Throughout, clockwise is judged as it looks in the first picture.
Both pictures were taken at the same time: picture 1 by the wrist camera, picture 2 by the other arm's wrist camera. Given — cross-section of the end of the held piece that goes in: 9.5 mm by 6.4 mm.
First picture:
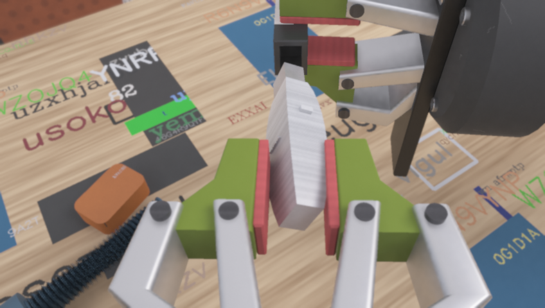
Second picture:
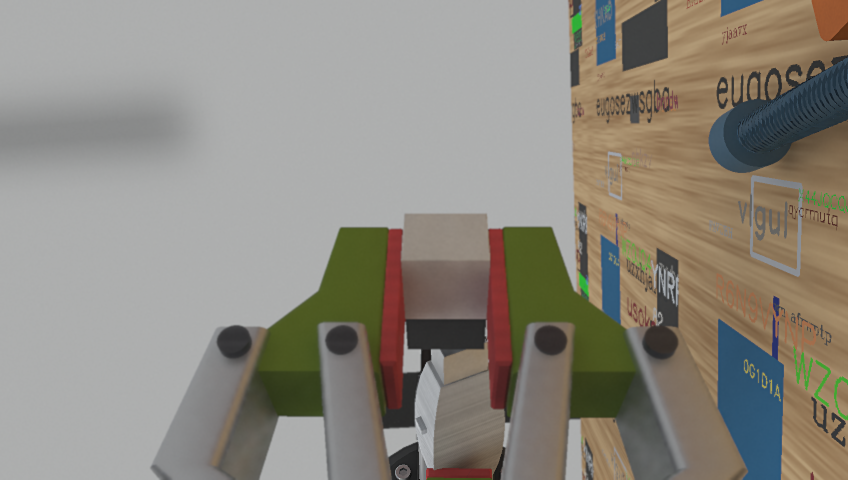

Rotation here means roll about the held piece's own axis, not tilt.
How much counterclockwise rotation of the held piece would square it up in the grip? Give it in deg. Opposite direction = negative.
+24

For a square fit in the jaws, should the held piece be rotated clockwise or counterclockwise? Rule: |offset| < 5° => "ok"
Counterclockwise
